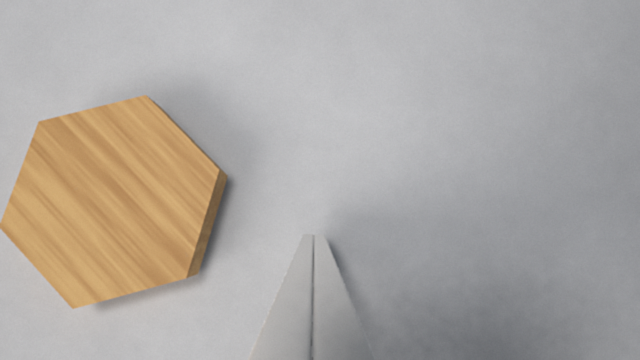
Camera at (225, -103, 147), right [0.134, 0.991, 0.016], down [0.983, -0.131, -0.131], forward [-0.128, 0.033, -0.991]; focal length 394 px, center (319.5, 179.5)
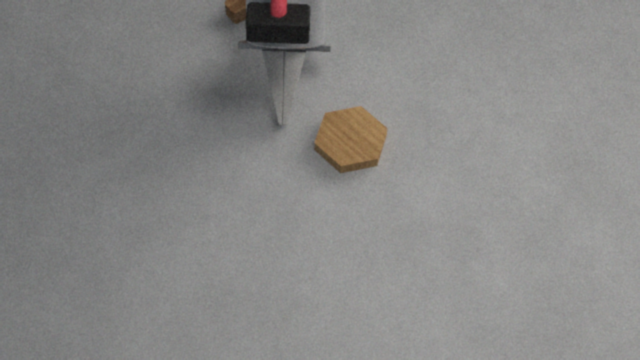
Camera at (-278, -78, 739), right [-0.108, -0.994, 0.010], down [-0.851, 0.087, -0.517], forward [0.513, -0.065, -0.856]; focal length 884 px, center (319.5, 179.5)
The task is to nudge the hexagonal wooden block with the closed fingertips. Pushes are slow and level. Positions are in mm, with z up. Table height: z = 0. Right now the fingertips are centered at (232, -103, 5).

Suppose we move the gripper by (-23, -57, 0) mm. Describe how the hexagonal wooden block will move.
It slides along with almost no turn.

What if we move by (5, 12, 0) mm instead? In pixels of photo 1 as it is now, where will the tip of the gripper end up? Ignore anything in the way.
(348, 260)

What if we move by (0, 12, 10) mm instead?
(350, 246)

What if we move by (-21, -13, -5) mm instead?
(270, 198)
